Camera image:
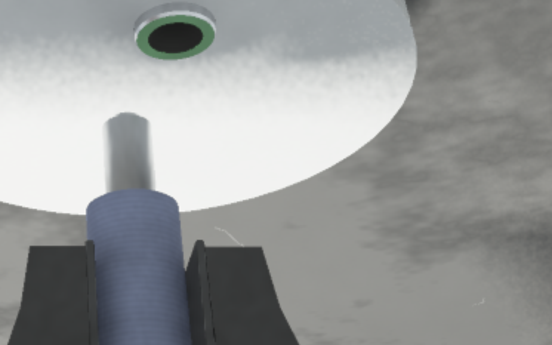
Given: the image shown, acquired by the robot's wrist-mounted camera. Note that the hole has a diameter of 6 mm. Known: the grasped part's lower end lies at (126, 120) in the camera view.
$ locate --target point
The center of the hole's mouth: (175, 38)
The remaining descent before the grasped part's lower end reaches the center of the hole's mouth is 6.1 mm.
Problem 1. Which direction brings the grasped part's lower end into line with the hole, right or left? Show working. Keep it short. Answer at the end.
Tip at (126, 120), hole at (175, 38)
Gap along the axis ≈ 6.1 mm
Pushed straight in, it lands at (123, 75)
Its miss has a component of 55.2 px left
Scale that way ≈ 9.0 px/mm
Offset = 55.2 / 9.0 = 6.1 mm
So: Right

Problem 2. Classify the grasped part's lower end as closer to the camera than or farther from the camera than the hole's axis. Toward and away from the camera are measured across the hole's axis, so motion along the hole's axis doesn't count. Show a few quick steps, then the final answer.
Tip at (126, 120), hole at (175, 38)
Gap along the axis ≈ 6.1 mm
Pushed straight in, it lands at (123, 75)
Its miss has a component of 32.6 px farther from the camera
Scale that way ≈ 4.94 px/mm
Offset = 32.6 / 4.94 = 6.6 mm
So: Farther

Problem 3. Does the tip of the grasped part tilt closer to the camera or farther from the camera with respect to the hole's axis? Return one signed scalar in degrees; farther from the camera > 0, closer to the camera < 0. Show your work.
Tip at (126, 120)
20 mm back along its center line: (137, 289)
If it were straight, that would be at (137, 289)
The difference has a component of 0.0 px farther from the camera
At about 3.62 px/mm, that's 0.0 / 3.62 = 0.0 mm
Its rear end leans asin(0.0 / 20) = 0° that way
So: 0
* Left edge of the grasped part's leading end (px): (109, 122)
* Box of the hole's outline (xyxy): [148, 21, 203, 53]
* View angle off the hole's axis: 55 degrees
